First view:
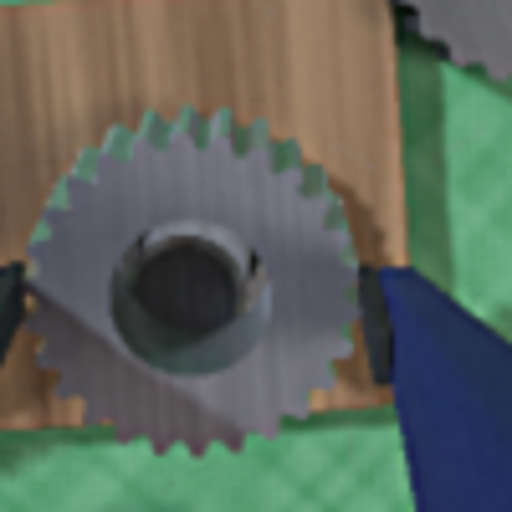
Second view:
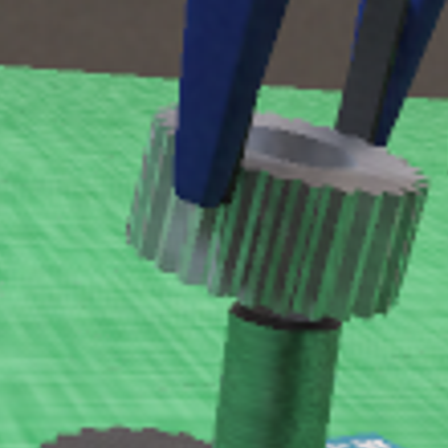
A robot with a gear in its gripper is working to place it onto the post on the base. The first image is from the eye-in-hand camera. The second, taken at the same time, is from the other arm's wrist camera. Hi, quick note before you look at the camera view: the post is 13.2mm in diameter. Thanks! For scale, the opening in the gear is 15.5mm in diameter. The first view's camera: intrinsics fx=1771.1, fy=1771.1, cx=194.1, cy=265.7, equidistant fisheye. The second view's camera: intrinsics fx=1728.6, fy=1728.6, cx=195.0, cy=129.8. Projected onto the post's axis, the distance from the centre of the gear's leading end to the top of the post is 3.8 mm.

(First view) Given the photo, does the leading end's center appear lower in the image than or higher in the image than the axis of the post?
Higher

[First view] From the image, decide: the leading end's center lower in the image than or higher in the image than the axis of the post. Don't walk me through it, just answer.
Higher

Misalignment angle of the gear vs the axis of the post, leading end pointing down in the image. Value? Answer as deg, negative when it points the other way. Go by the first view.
-8

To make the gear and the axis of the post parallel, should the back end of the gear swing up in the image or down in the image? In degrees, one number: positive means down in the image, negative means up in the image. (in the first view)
-8

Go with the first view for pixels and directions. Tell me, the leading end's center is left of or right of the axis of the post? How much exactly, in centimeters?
Right, 0.1 cm
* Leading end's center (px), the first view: x=195, y=259
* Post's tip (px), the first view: x=185, y=297
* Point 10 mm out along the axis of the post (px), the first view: x=180, y=313
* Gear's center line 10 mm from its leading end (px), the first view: x=191, y=286
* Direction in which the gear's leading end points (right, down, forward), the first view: [0.04, -0.27, 0.96]
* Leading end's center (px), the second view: x=261, y=264
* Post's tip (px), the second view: x=287, y=307
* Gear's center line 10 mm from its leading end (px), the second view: x=282, y=184
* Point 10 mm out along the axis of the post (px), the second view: x=298, y=222
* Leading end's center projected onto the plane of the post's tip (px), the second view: x=257, y=295
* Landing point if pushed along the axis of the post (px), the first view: x=197, y=254
